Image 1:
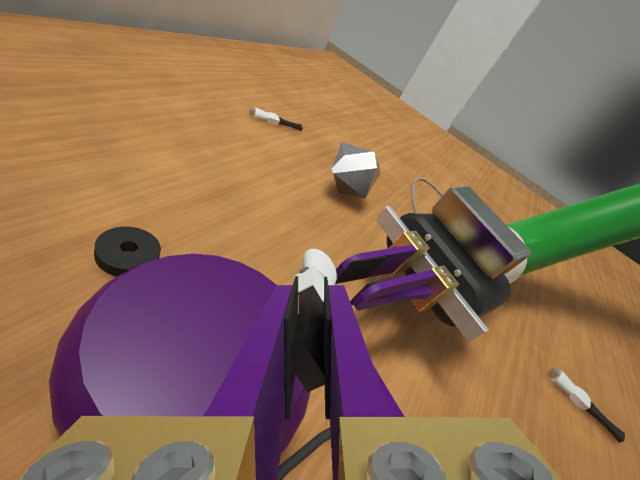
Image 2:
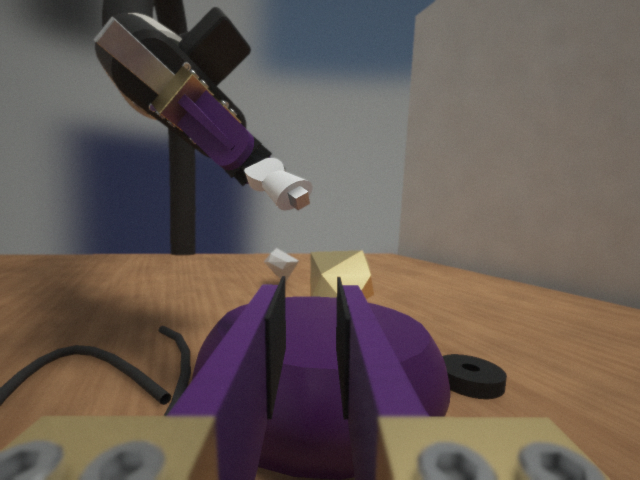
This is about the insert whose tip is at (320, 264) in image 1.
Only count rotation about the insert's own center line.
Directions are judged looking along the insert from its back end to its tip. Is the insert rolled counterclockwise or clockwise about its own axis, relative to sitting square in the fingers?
counterclockwise
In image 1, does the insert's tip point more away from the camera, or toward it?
away
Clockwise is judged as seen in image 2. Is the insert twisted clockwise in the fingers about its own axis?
yes
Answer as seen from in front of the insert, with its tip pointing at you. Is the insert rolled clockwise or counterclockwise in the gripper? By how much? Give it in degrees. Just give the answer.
clockwise, 29 degrees
